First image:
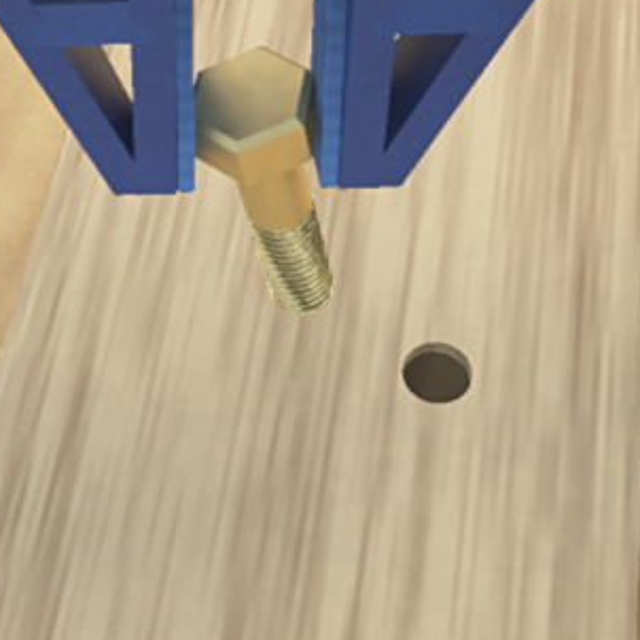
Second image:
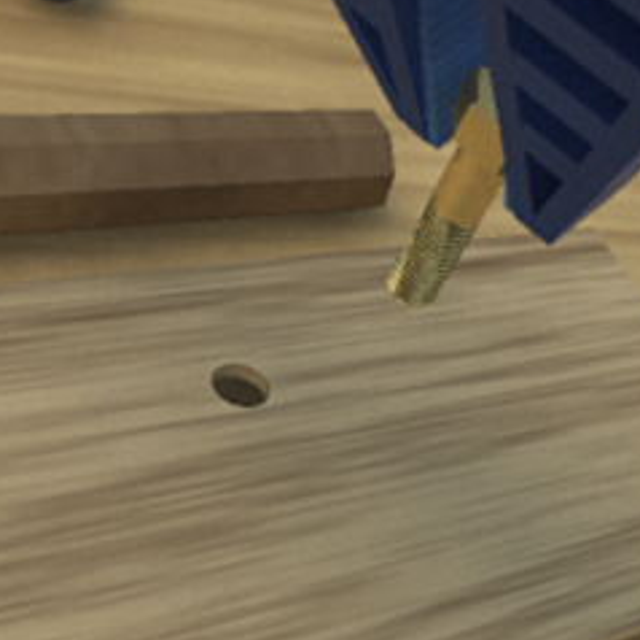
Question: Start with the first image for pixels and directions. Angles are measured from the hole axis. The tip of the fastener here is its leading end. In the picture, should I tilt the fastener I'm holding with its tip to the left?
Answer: Yes
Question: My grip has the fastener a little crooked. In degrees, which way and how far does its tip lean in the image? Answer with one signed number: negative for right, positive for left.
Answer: -9°
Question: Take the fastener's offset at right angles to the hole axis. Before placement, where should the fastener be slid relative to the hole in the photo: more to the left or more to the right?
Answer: It should be slid more to the right.
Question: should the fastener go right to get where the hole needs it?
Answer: yes
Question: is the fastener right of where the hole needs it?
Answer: no
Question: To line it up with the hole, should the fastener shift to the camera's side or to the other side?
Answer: the other side
